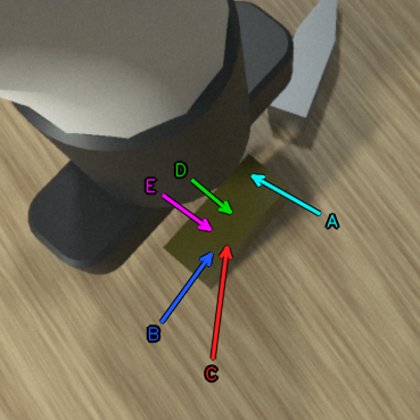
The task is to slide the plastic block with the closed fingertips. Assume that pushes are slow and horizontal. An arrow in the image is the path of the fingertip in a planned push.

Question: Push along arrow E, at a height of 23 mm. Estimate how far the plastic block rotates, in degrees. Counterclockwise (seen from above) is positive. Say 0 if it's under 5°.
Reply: 11
